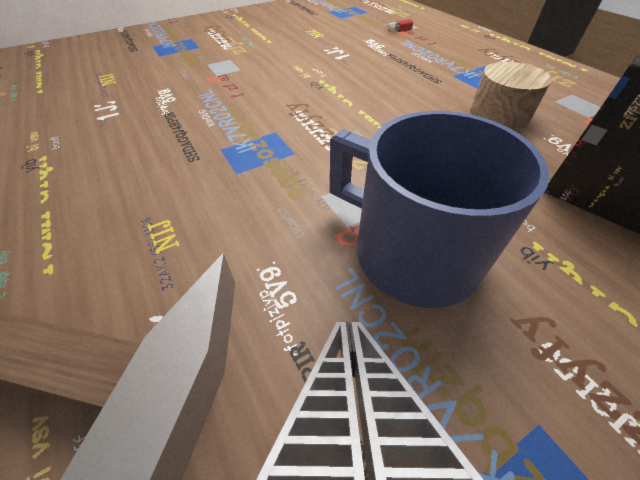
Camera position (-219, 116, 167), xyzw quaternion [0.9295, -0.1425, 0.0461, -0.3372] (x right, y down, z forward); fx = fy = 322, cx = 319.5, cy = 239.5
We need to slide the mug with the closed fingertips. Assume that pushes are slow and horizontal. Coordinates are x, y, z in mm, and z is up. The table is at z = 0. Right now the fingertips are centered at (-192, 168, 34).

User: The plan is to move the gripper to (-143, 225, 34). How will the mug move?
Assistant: It slides, and turns clockwise by about 10° (seen from above).

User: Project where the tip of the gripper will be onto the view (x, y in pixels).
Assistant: (394, 218)

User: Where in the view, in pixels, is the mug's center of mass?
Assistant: (421, 214)

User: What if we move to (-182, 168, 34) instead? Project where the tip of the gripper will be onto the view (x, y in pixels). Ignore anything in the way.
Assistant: (370, 329)

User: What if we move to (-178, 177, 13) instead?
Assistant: (365, 328)

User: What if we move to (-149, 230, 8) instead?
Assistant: (376, 243)

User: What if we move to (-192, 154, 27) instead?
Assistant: (359, 373)

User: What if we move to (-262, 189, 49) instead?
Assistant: (167, 321)
